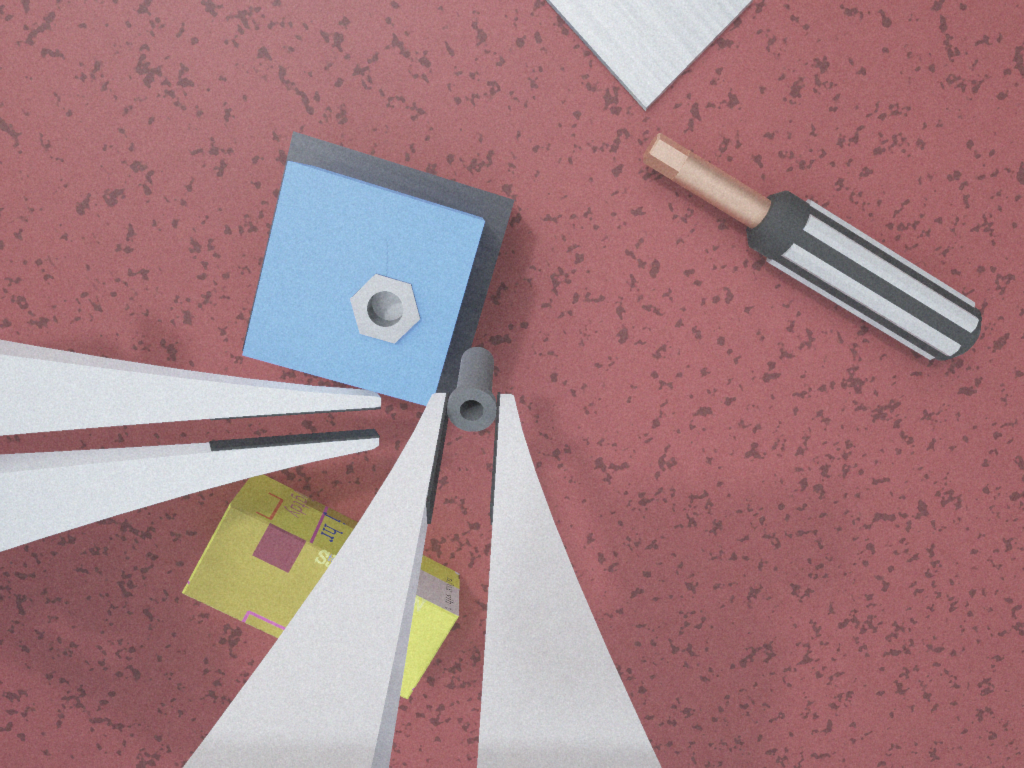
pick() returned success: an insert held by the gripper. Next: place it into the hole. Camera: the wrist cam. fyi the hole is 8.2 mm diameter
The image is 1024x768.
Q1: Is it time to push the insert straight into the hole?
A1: No. Swing the insert's back end 4° right and 15° up in the image, pivoting on its leading end. Shift the insert 20.7 mm left and 10.9 mm up in the image. Then slide it straight in.
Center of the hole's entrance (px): [385, 309]
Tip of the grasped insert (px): [477, 361]
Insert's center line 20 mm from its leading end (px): [472, 406]
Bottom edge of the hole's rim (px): [385, 327]
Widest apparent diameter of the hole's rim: 37 px
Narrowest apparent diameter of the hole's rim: 35 px
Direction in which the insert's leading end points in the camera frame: [0.02, -0.47, 0.88]
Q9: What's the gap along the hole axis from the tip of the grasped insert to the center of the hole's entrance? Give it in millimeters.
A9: Hard to tell when looking along the axis: probably 0 to 14 mm. A side view would help.
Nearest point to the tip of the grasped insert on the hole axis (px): [381, 313]
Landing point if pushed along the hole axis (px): [477, 355]
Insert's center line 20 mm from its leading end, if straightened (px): [479, 382]
